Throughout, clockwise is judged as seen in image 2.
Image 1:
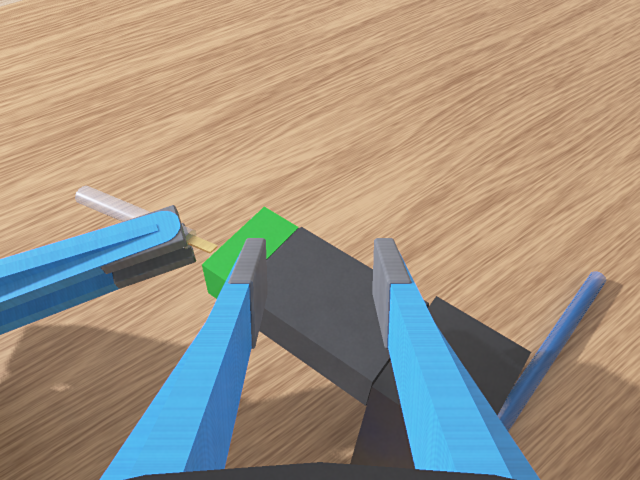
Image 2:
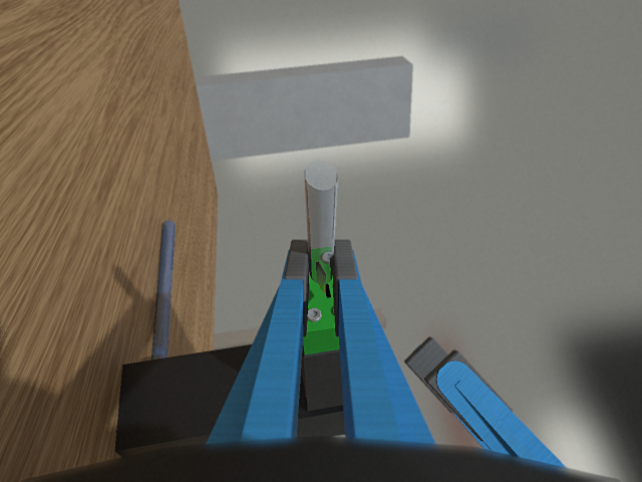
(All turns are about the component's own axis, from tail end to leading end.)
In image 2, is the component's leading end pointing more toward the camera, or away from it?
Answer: Away
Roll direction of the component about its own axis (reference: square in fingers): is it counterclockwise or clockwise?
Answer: Counterclockwise
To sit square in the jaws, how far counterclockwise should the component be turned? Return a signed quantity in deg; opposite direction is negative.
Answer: -27
